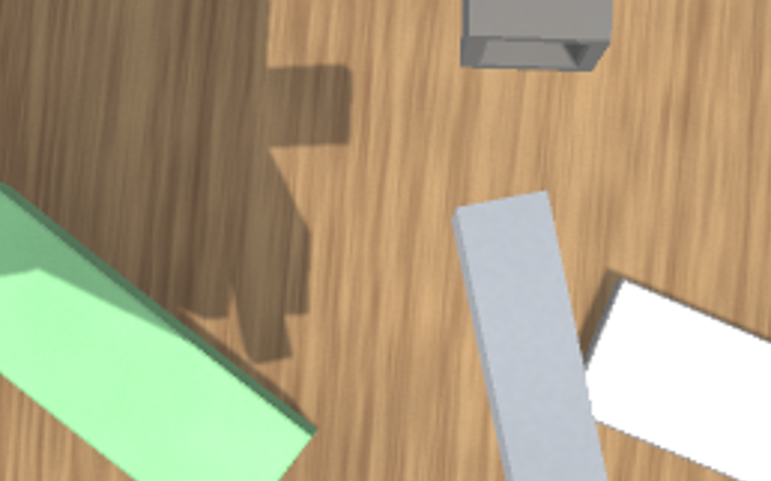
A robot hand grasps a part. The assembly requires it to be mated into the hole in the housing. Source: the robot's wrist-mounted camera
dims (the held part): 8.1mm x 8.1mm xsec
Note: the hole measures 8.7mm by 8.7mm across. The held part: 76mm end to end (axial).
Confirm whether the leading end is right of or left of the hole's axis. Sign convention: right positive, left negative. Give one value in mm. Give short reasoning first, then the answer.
Leading end at (498, 205), hole at (533, 54)
Gap along the axis ≈ 14.0 mm
Pushed straight in, it lands at (501, 54)
Its miss has a component of 31.8 px left
Scale that way ≈ 10.98 px/mm
Offset = 31.8 / 10.98 = 2.9 mm
=> -2.9
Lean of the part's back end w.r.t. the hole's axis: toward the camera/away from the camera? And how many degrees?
Away, 2°
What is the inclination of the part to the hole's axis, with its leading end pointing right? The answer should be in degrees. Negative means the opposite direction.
-12
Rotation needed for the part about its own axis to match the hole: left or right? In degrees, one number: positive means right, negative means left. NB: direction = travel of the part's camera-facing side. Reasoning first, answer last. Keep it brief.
Across its leading end, its midline runs from (453, 213) to (542, 196)
Matched to the hole, that would run from (453, 213) to (542, 196)
So it's rolled about 0°
=> 0
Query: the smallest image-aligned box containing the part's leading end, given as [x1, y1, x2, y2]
[451, 190, 547, 219]
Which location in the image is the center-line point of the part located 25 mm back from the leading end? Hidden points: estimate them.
(554, 476)
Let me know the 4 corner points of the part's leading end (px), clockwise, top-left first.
(456, 207), (547, 190), (537, 202), (451, 219)
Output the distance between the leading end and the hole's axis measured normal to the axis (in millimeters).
2.9 mm
